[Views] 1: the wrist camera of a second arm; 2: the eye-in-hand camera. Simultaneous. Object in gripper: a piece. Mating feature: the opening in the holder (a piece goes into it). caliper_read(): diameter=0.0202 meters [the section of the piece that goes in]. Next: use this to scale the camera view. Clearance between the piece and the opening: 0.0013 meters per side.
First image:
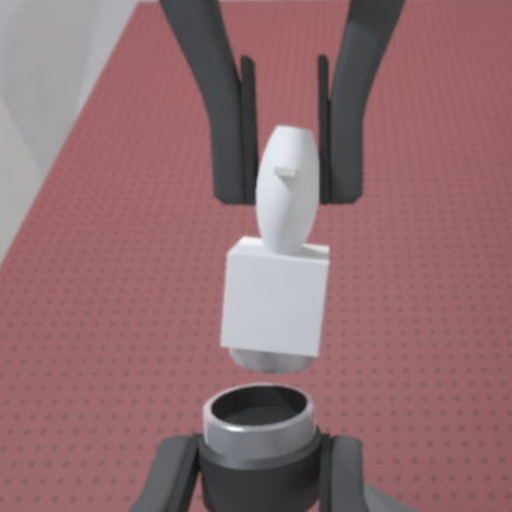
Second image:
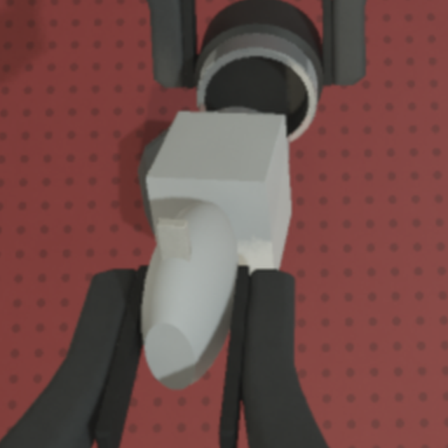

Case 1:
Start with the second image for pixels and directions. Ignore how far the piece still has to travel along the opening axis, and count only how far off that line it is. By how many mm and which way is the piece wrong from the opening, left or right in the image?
2.0 mm left
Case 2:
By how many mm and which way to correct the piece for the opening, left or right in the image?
2.0 mm right
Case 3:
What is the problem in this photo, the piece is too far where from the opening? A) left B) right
A
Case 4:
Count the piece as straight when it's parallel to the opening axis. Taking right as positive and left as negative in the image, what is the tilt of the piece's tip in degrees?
7.0°
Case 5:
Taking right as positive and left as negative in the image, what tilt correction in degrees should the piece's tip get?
-7.0°
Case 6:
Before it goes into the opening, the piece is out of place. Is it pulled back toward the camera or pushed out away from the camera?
Pushed out
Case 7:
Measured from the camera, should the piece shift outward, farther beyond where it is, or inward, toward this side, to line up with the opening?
Inward
